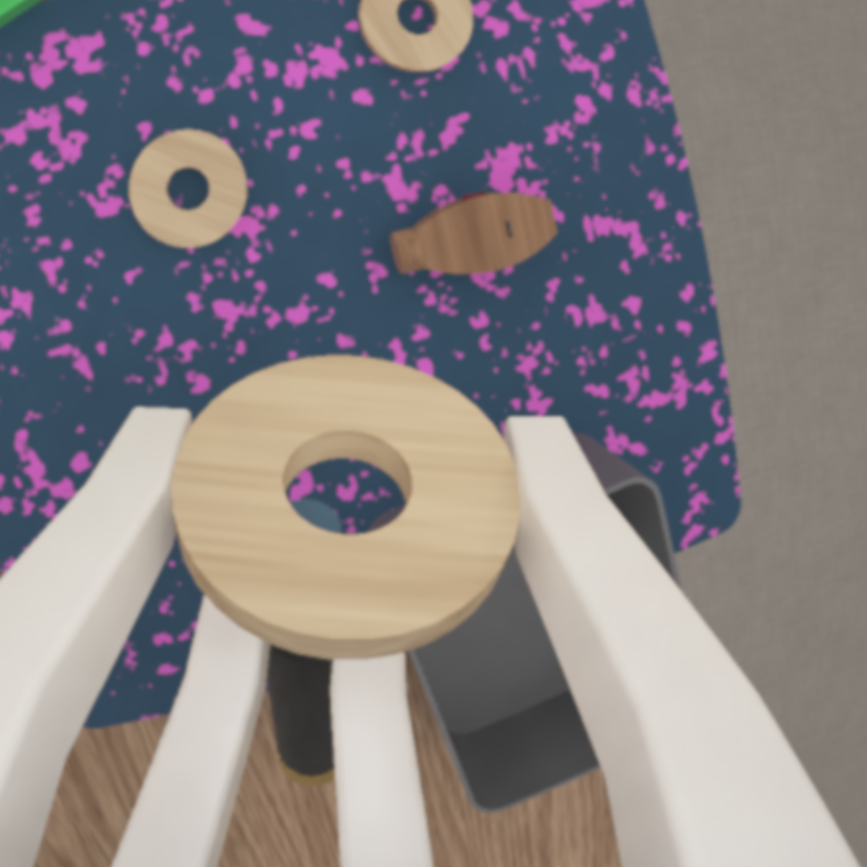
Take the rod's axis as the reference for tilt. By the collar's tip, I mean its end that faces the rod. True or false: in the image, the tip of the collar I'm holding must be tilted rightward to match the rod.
True
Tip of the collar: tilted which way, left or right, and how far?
3° to the left
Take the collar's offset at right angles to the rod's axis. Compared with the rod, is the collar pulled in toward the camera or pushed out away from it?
Pushed out
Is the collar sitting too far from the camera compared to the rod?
Yes
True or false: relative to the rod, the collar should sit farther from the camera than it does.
False
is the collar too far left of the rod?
no
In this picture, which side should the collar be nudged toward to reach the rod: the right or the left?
It should be nudged toward the left.
